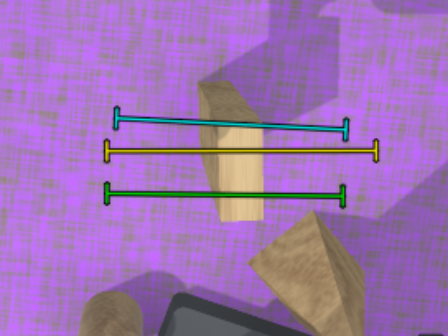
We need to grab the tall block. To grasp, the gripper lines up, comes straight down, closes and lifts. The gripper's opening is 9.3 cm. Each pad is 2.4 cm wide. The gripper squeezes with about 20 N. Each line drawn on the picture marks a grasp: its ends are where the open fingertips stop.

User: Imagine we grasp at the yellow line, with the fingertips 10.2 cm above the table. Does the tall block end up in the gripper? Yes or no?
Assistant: No
